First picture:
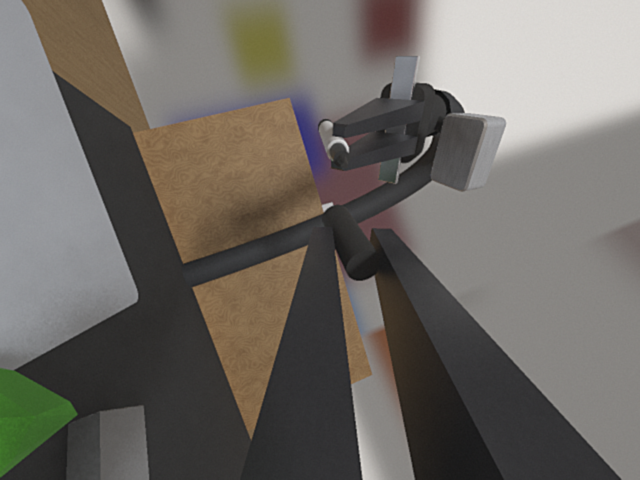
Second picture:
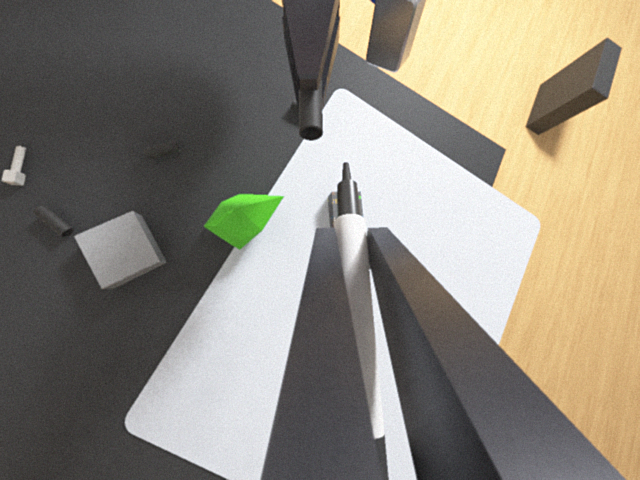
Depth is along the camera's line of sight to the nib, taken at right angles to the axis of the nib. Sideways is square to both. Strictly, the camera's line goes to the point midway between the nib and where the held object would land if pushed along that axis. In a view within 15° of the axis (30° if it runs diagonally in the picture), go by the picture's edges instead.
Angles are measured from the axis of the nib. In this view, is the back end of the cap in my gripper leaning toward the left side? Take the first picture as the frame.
No
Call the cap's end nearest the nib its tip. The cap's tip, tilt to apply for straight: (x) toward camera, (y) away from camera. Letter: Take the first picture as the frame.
y
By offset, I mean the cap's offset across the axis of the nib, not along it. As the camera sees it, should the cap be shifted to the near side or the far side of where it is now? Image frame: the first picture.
the near side
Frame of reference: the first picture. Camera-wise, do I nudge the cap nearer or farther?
nearer
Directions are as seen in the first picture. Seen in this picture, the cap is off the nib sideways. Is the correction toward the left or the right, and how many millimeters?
Toward the right, 11 mm
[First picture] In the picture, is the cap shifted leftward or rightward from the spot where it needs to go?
It's shifted leftward.
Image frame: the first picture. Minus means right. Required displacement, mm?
-11 mm
